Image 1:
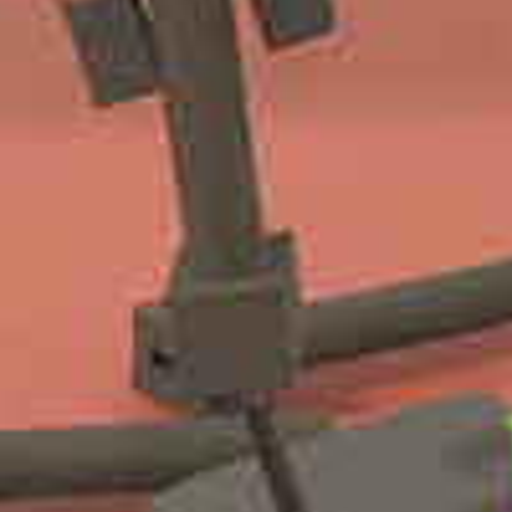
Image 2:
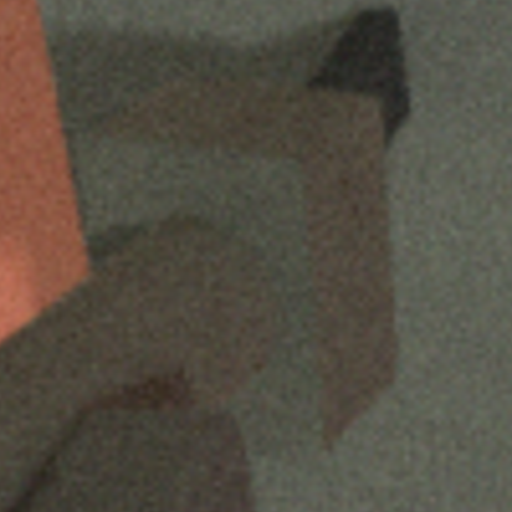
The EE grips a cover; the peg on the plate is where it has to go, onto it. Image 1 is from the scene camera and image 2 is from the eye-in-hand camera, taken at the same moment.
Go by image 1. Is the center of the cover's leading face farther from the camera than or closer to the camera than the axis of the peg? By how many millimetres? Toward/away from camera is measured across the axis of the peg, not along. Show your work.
Image 1: leading end at [243, 364], peg at [253, 399]
Image 2: leading end at [287, 231], peg at [299, 189]
Let g be the gap along the axis, d the offset away from image 1's camera, and s the offset to the right in image 1
s ≈ 0.2 mm
In image 1 it looks 3.6 mm out along the axis: 0.94 g + 0.34 d = 3.6
In image 2 it looks 0.8 mm across the axis (right is positive): 0.72 d - 0.69 s = 0.8
Solving: g = 3.4 mm, d = 1.3 mm
=> farther, 1.3 mm
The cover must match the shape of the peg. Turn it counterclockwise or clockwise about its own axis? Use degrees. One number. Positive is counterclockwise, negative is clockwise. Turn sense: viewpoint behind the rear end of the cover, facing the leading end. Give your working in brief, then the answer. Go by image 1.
Across its leading end, its midline runs from [186, 371] to [301, 358]
Matched to the peg, that would run from [185, 372] to [301, 356]
So it's rolled about 5° clockwise
=> 5
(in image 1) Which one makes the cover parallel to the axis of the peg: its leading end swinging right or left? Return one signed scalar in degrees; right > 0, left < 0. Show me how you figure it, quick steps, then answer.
Leading end at [243, 364]
30 mm back along its center line: [201, 75]
If it were straight, that would be at [147, 88]
The difference has a component of 54.9 px right
At about 10.46 px/mm, that's 54.9 / 10.46 = 5.2 mm
Its rear end leans asin(5.2 / 30) = 10° that way, so its leading end points left
=> 10
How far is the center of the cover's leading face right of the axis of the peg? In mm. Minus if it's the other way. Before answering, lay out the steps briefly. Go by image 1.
Leading end at [243, 364], peg at [253, 399]
Gap along the axis ≈ 3.4 mm
Pushed straight on, it lands at [253, 394]
Its miss has a component of 1.7 px right
Scale that way ≈ 10.11 px/mm
Offset = 1.7 / 10.11 = 0.2 mm
=> 0.2
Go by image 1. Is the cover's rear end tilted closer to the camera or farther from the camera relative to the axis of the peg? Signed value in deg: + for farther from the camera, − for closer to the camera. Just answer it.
-1
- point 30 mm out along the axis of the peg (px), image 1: [158, 124]
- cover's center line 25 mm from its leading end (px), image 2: [65, 418]
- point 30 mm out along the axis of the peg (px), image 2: [147, 408]
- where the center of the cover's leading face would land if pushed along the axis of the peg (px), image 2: [302, 210]
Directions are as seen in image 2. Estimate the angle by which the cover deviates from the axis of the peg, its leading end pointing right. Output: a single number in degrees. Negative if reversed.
10
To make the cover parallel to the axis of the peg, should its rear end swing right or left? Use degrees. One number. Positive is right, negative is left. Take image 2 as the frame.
10
